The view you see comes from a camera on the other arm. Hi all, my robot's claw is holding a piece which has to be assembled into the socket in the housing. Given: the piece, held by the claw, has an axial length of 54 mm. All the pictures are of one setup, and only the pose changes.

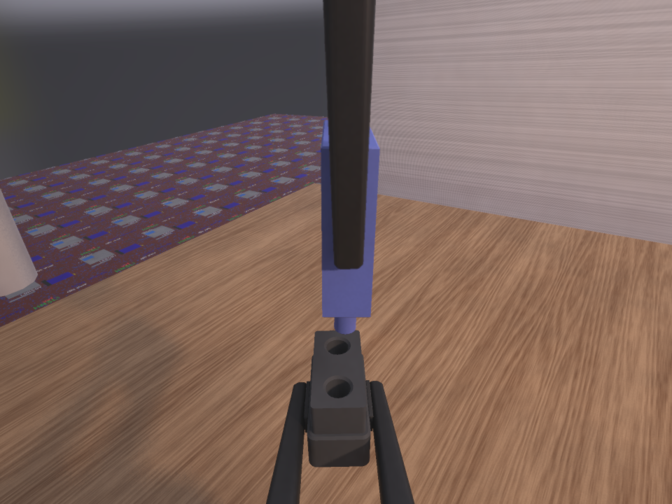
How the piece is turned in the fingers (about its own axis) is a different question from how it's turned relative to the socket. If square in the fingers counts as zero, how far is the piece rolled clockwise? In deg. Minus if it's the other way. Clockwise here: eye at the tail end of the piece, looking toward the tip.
0

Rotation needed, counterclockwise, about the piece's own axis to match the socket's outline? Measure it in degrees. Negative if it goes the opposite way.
0

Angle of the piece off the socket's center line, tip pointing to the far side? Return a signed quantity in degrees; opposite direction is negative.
-1

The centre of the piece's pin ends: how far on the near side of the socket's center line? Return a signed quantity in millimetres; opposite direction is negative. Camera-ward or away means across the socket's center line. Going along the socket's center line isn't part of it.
-5.9
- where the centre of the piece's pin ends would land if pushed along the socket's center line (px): (344, 351)

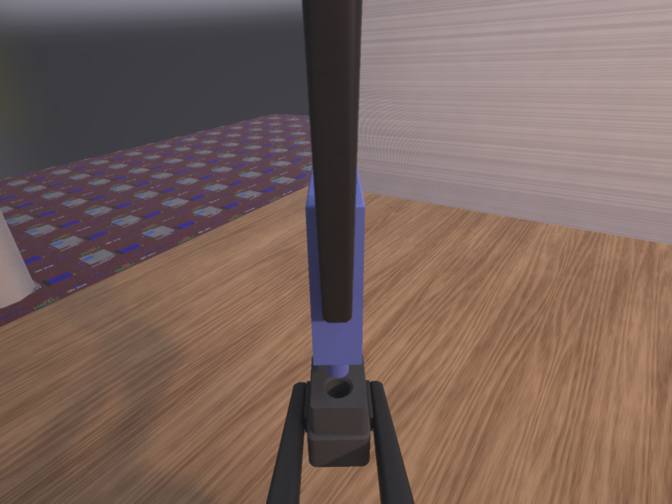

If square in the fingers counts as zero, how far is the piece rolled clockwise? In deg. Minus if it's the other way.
0

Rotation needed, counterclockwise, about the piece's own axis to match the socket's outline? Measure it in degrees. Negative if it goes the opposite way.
0

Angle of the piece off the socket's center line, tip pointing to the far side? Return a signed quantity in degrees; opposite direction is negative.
0

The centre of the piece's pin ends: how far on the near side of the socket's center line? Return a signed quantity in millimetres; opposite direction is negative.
0.0
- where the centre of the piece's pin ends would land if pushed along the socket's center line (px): (337, 364)

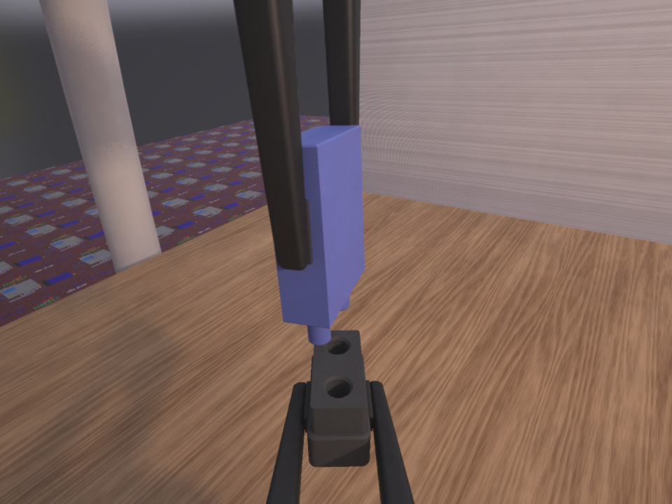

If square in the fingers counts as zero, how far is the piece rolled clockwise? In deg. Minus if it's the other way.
0

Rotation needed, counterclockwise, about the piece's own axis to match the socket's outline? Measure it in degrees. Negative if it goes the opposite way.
19

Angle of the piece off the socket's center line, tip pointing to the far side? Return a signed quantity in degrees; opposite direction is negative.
-5

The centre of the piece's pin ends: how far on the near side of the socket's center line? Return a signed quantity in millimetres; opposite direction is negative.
0.0
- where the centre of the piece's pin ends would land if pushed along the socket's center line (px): (331, 364)

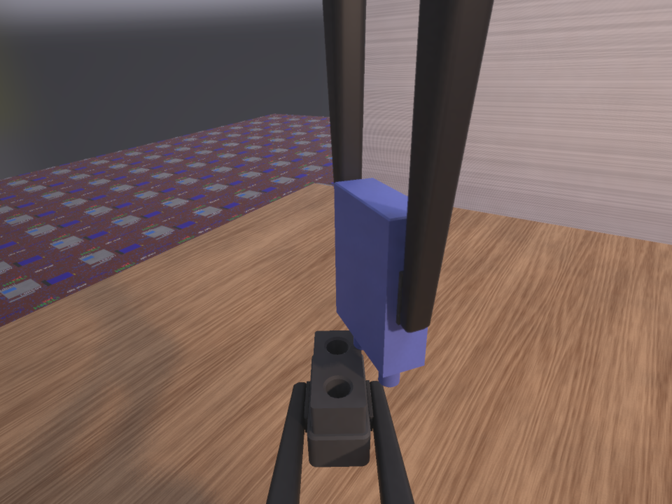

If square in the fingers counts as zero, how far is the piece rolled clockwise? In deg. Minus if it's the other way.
0

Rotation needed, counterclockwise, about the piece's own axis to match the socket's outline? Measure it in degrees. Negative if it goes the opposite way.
-21

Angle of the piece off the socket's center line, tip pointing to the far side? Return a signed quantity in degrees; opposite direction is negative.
-3
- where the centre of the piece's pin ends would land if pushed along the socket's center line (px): (375, 364)

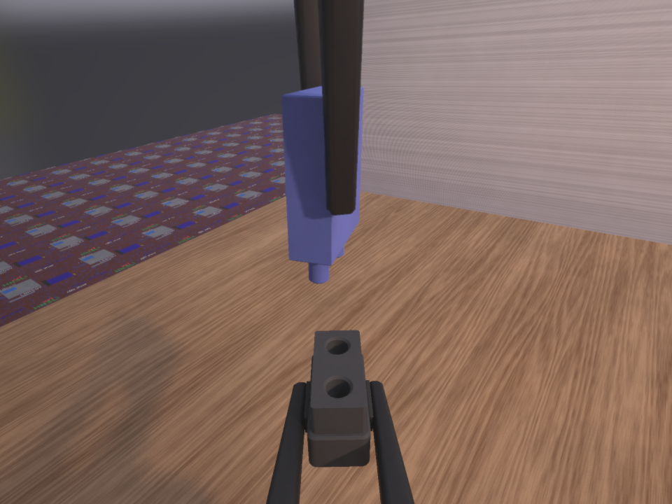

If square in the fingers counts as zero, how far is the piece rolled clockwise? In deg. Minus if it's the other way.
27

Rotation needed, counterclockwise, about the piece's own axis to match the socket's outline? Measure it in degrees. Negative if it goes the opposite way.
16

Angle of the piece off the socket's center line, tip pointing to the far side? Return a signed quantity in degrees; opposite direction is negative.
-2

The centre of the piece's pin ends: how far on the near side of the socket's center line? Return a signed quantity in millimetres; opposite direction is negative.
-19.1
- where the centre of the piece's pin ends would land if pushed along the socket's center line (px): (329, 326)

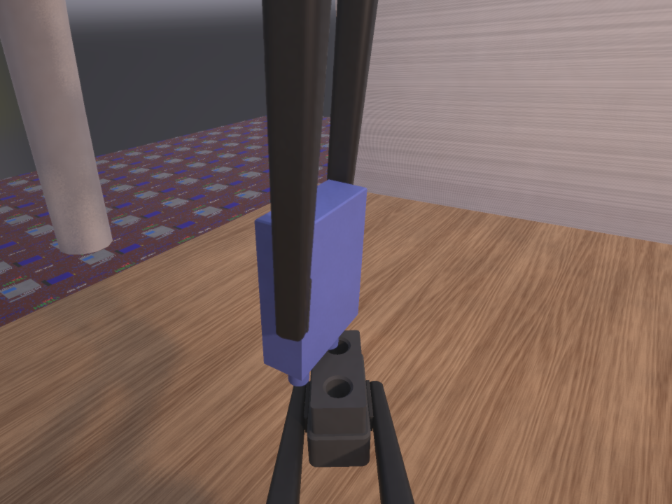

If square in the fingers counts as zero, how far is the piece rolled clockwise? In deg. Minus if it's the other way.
16

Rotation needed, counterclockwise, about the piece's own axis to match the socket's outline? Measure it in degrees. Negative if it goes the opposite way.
29

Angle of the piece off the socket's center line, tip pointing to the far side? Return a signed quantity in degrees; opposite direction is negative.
1

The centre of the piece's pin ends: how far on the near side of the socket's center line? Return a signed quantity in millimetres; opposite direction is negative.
-1.6
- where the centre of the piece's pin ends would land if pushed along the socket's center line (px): (314, 362)

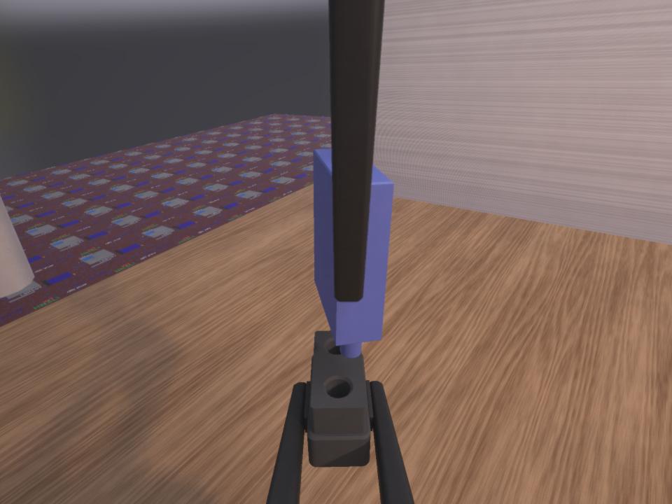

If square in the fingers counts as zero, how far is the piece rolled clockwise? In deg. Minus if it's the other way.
-12

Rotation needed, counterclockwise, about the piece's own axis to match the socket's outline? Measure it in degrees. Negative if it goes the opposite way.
-12

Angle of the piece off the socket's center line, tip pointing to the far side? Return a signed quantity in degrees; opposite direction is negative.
-1

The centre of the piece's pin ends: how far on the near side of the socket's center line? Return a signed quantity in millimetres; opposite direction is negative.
-4.5
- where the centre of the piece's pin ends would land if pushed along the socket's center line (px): (343, 354)

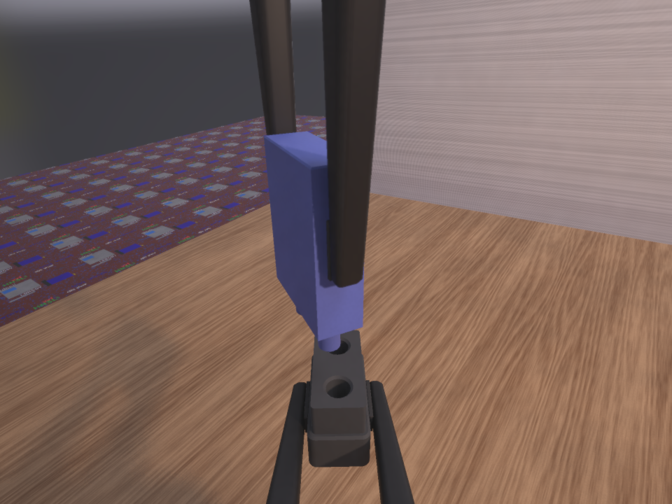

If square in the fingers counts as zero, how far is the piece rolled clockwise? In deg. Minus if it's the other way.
0

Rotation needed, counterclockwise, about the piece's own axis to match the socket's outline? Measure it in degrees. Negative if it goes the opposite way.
-24

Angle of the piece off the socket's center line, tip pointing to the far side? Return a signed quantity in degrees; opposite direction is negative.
0

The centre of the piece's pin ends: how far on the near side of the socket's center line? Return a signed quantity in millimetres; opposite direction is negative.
-0.8
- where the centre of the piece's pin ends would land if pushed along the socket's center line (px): (318, 363)
